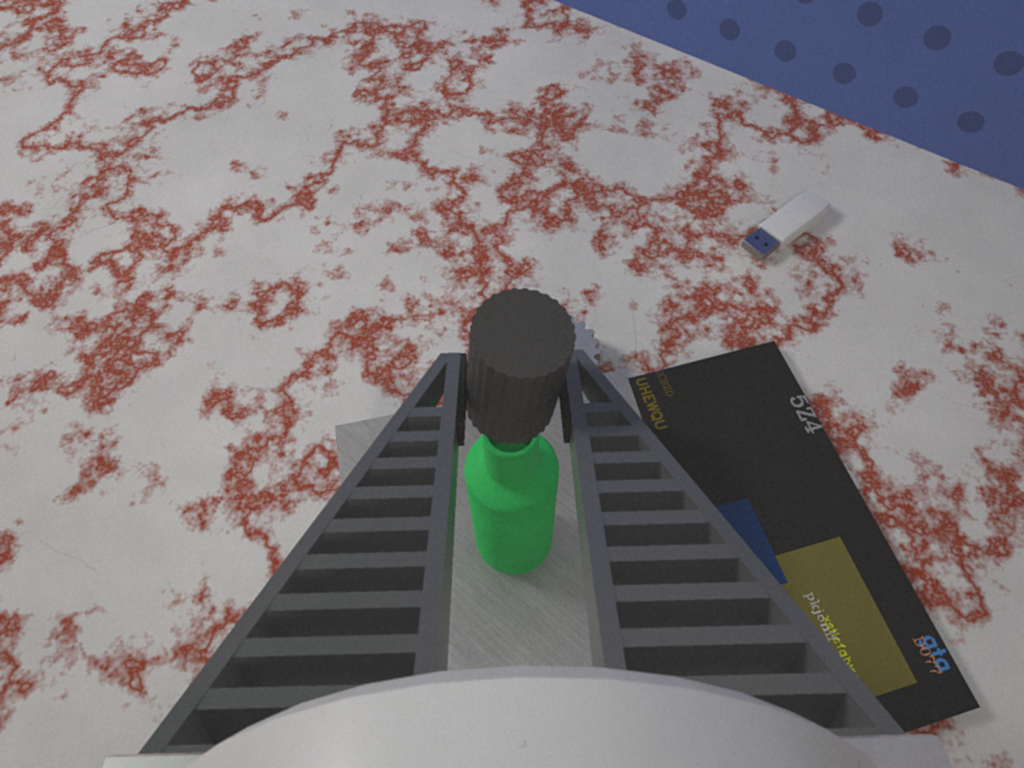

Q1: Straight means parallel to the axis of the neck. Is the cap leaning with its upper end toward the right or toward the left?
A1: Its upper end is leaning toward the right.

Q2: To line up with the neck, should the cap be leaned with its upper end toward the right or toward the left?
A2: Its upper end should be leaned toward the left.

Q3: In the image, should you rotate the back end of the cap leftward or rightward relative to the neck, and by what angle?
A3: Leftward, 6°

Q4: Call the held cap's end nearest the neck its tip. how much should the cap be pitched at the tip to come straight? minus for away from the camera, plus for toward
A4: +3°

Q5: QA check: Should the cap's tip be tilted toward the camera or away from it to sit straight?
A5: The tip should be tilted 3° toward the camera.

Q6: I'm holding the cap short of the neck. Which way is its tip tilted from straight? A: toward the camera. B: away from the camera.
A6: B
